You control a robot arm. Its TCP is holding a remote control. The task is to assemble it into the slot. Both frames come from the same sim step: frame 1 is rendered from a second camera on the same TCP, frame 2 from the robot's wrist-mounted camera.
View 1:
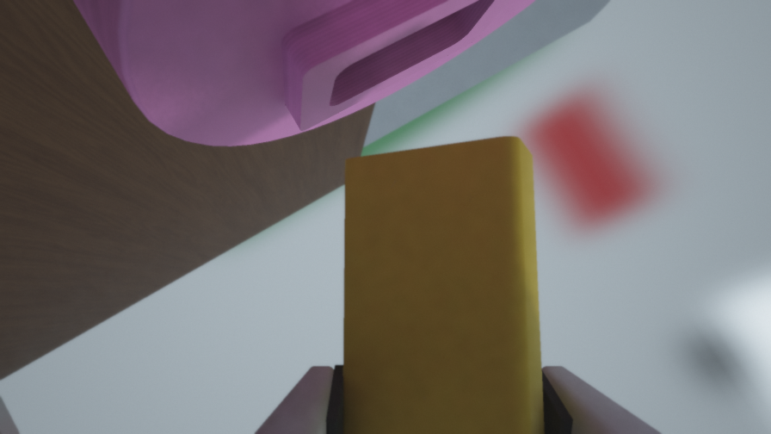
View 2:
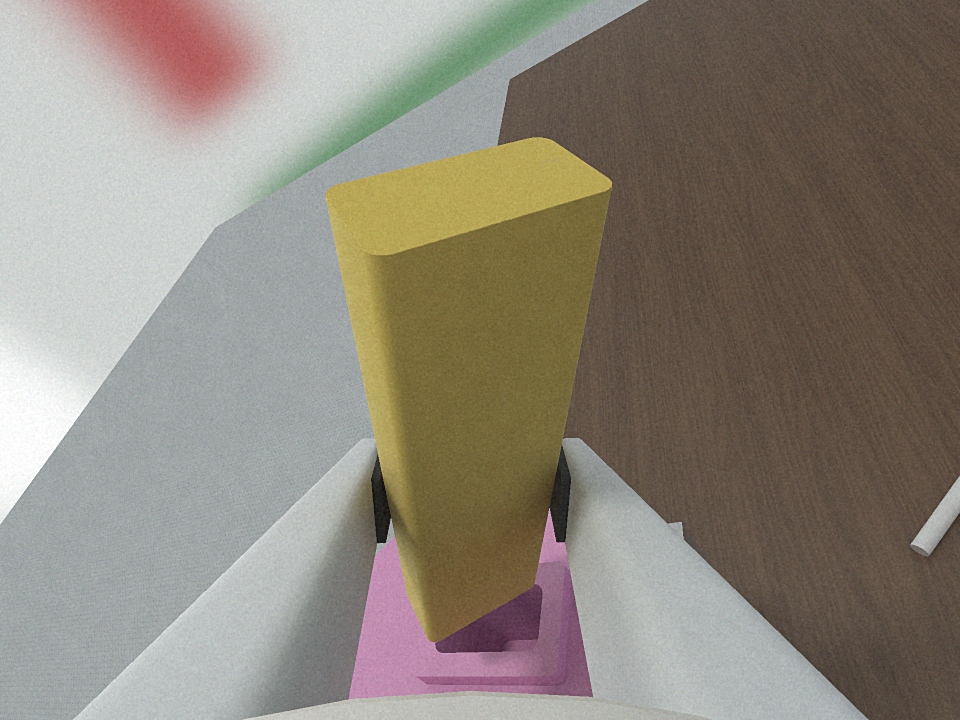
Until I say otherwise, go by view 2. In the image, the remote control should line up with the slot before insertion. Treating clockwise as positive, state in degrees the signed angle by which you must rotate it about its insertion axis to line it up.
+39°
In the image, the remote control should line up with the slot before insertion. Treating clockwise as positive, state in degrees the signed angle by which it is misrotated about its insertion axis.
-39°
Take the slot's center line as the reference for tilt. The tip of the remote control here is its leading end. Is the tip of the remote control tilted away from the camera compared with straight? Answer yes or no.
yes
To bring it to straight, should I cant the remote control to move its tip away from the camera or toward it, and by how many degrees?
Tip toward the camera, 27°
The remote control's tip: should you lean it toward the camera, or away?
toward
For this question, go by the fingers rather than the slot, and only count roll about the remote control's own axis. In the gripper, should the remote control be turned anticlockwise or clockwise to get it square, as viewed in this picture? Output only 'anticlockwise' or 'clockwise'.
clockwise
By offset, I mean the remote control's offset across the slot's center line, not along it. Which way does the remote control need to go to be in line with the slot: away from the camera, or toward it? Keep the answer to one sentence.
It needs to go away from the camera.
